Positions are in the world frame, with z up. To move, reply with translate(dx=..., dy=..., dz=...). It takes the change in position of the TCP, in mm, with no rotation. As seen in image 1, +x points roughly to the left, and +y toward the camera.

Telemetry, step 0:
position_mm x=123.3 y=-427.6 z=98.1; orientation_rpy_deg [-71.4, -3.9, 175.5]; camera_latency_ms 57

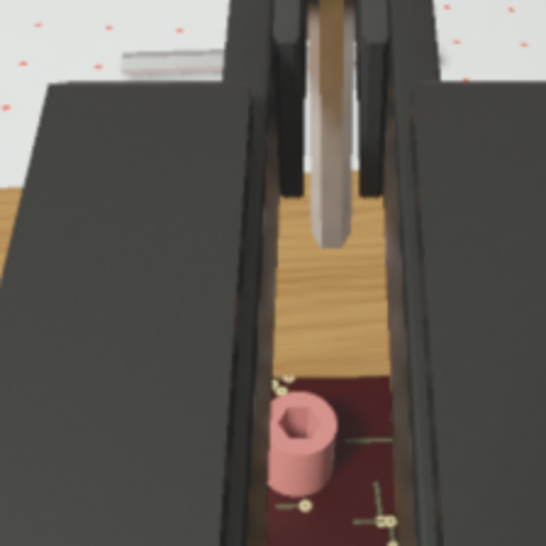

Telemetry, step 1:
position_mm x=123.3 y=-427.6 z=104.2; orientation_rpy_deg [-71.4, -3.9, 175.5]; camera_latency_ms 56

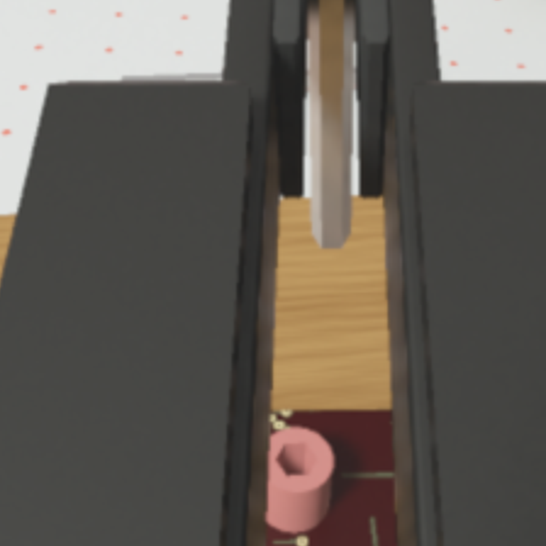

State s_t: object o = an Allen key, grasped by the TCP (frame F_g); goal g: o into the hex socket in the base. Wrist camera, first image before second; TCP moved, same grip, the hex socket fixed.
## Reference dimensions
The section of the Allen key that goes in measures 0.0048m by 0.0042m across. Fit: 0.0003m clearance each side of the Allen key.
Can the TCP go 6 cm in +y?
translate(dx=0.0, dy=60.0, dz=0.0)

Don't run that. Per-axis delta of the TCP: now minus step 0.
x=0.0 y=0.0 z=6.1
